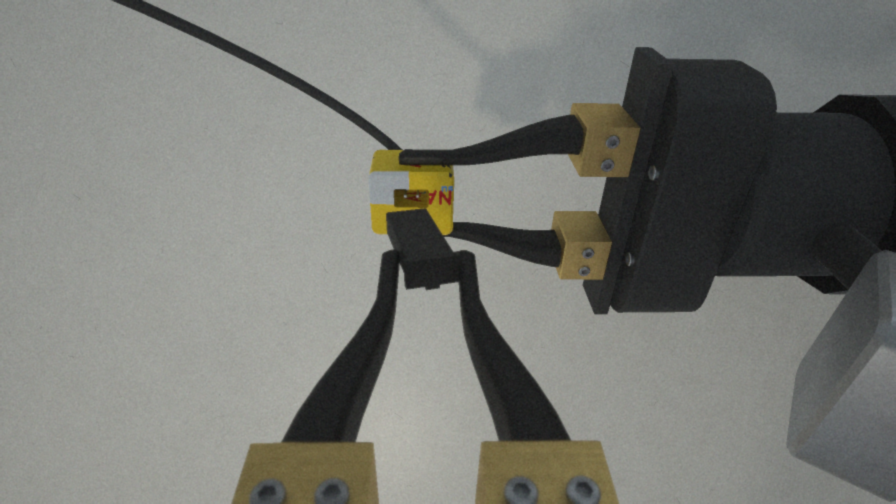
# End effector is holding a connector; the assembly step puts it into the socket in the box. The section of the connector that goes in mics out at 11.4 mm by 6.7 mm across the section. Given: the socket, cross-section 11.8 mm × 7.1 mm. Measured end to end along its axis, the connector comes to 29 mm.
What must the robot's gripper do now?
Swing the connector's rear end 14° left and 8° farther from the camera, pivoting on its leading end. Move the connector 0.9 mm right and 11.6 mm farther from the camera. Then push it straight in.
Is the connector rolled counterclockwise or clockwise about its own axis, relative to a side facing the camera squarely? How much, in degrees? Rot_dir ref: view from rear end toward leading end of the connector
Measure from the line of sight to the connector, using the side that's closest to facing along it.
23° clockwise
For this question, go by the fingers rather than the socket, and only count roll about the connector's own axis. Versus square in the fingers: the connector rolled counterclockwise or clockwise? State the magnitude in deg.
1° counterclockwise
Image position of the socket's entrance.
[411, 198]
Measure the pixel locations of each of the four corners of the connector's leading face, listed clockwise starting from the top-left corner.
[385, 211], [426, 207], [427, 229], [386, 234]
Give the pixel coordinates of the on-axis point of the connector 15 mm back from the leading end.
[419, 245]
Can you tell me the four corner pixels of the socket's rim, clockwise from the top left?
[393, 189], [428, 189], [428, 207], [394, 207]
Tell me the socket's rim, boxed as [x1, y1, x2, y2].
[393, 189, 428, 207]
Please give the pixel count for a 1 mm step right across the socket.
3.0
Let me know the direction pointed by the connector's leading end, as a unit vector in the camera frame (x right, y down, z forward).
[-0.28, -0.46, 0.85]
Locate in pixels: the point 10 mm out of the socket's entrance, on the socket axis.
[410, 213]
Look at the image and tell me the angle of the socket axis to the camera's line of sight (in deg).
30
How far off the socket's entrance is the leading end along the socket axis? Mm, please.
32.8 mm
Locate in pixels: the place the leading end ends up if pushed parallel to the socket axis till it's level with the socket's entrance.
[410, 167]
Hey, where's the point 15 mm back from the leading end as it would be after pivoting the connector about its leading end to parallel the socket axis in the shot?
[404, 252]
